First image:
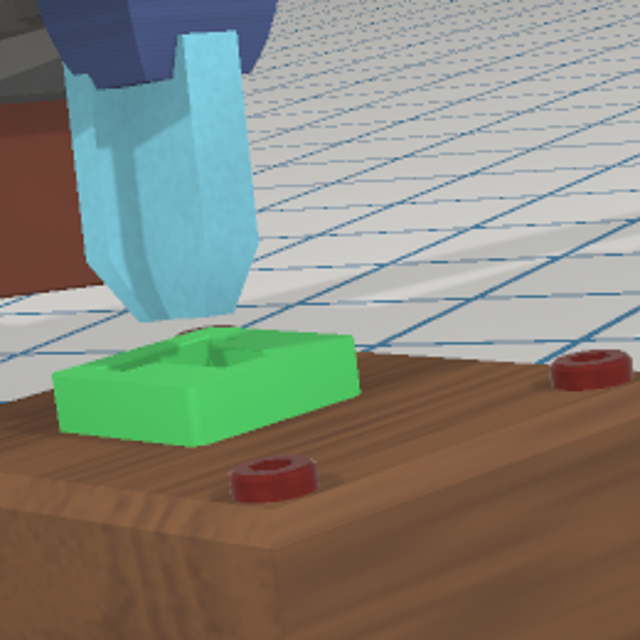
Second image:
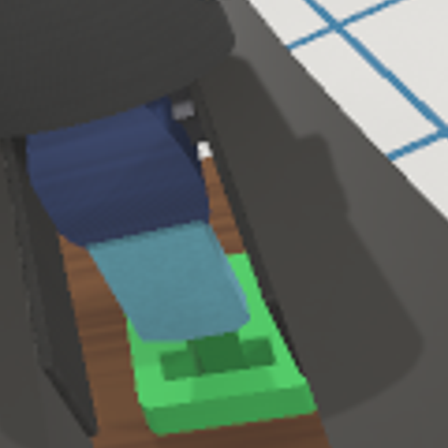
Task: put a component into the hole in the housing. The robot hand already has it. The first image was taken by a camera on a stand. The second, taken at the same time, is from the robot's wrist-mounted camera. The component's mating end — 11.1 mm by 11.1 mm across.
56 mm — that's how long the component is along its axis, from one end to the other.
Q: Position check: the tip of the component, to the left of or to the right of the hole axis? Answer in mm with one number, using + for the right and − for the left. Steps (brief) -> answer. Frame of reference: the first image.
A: Tip at (195, 316), hole at (201, 355)
Gap along the axis ≈ 2.9 mm
Pushed straight in, it lands at (200, 354)
Its miss has a component of 1.1 px to the left
Scale that way ≈ 13.14 px/mm
Offset = 1.1 / 13.14 = 0.1 mm
=> -0.1

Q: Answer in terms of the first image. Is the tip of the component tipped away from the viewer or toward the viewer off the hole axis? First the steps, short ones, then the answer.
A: If it were straight, the component would be seen about 80° from end-on
It's seen about 88° from end-on
Its top leans 88 - 80 = 8° away from the viewer, so its tip points toward the viewer
=> toward

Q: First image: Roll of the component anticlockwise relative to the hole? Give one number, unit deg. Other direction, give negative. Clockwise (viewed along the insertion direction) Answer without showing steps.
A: -3

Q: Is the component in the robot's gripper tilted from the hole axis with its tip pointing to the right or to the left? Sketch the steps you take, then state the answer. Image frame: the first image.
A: Tip at (195, 316)
20 mm back along its center line: (165, 48)
If it were straight, that would be at (157, 49)
The difference has a component of 7.9 px to the right
At about 13.5 px/mm, that's 7.9 / 13.5 = 0.6 mm
Its top leans asin(0.6 / 20) = 2° that way, so its tip points to the left
=> left

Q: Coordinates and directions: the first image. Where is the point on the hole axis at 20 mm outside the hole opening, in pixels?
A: (164, 89)

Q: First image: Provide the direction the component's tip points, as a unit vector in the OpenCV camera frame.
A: [0.11, 0.98, 0.18]

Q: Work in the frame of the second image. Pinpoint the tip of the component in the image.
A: (202, 310)

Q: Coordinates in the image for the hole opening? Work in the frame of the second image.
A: (209, 325)

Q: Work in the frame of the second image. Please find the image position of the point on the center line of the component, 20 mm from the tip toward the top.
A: (139, 194)

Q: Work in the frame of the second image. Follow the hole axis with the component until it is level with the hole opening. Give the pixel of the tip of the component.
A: (208, 328)

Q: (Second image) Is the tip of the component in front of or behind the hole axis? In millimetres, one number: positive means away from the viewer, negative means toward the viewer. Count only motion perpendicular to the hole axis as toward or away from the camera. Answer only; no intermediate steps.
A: -0.3
